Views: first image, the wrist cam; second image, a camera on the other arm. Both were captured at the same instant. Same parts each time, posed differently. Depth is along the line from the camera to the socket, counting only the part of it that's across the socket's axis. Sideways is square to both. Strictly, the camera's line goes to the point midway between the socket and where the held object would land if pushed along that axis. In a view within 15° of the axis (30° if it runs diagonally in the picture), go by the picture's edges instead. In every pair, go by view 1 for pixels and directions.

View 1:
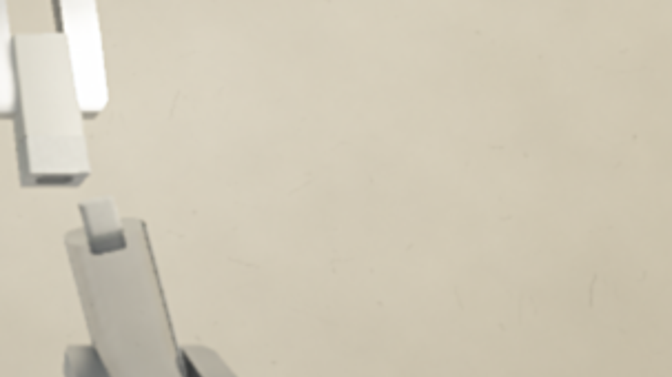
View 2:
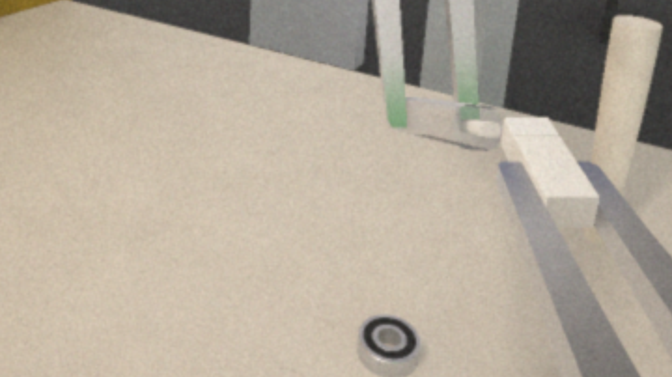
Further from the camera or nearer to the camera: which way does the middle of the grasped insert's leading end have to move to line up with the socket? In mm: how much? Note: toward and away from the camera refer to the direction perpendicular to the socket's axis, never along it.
Nearer, 3.2 mm

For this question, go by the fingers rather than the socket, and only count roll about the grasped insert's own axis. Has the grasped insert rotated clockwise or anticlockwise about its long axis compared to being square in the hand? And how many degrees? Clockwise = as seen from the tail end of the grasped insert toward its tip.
Anticlockwise, 5.2 degrees

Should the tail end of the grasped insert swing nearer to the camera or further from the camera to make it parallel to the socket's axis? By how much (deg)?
Nearer, 31.2 degrees
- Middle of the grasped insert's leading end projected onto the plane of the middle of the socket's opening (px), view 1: (92, 182)
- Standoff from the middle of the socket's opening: 2.8 mm

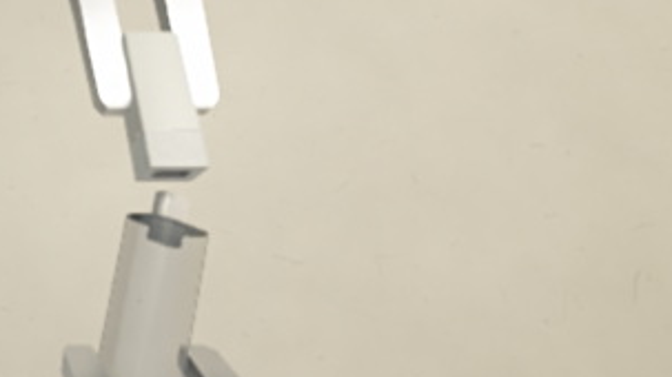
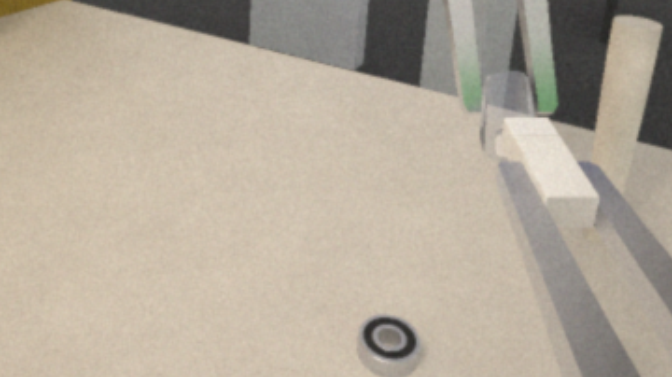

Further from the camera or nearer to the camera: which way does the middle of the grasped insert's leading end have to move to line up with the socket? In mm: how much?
Nearer, 6.0 mm

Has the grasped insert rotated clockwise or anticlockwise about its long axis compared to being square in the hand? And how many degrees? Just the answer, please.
Clockwise, 16.1 degrees

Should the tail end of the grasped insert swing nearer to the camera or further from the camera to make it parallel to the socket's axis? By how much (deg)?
Nearer, 0.9 degrees
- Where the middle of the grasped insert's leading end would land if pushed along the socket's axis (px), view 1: (170, 185)
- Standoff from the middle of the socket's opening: 1.7 mm

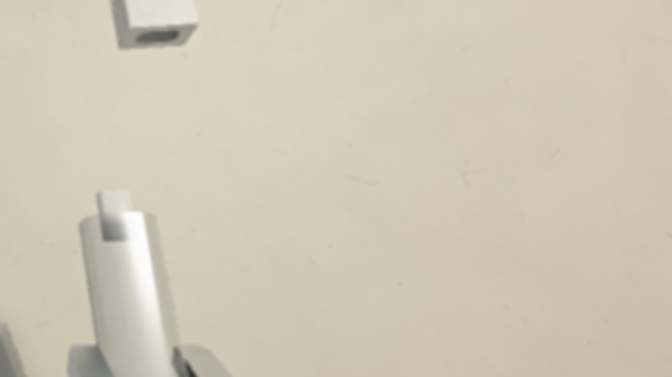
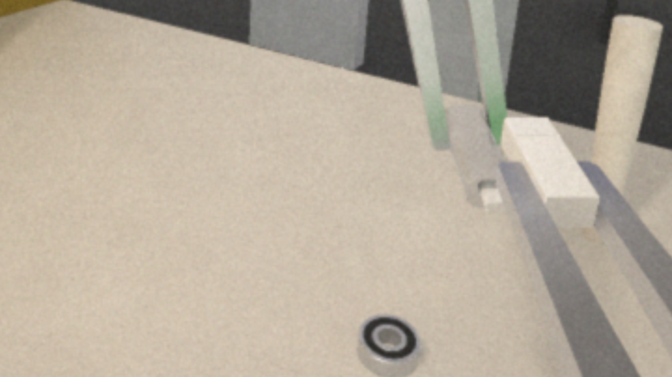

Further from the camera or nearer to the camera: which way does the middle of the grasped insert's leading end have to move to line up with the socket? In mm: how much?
Nearer, 29.1 mm

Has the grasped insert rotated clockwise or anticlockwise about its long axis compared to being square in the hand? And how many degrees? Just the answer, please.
Anticlockwise, 5.2 degrees

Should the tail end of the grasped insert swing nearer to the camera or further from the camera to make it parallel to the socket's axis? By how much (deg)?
Further, 2.0 degrees
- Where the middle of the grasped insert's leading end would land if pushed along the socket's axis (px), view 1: (99, 118)
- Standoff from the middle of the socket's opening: 13.6 mm
